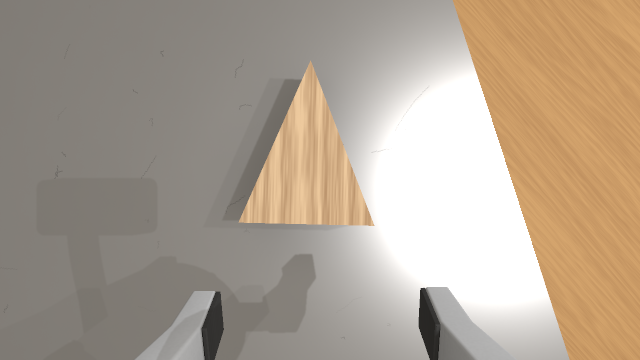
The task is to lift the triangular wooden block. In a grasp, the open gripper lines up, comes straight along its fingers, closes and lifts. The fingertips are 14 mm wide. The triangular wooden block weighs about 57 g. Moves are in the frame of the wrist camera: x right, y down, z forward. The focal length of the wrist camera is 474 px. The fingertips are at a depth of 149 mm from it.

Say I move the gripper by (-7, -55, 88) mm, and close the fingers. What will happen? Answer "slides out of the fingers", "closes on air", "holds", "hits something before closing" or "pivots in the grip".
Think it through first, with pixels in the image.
Open fingertips: (243, 152) and (367, 150)
Their height above the table: 25 mm
Way in: clear.
The fingers overlap it by 16 mm from their tips.
Width at the pads: 43 mm
Once gripped, the pads press on it about 25° from head-on.
Weight: about 57 g
Center of mass: (308, 171)
The pads can hold that.
Answer: holds

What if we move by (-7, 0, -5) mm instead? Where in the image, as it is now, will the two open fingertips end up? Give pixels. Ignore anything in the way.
(195, 314) and (399, 311)

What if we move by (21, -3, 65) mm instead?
(297, 263) and (434, 261)

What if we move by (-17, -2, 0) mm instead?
(169, 303) and (366, 299)

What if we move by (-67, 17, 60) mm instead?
(98, 311) and (238, 309)

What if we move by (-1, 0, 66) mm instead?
(250, 270) and (386, 267)

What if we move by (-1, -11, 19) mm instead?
(231, 265) and (406, 262)
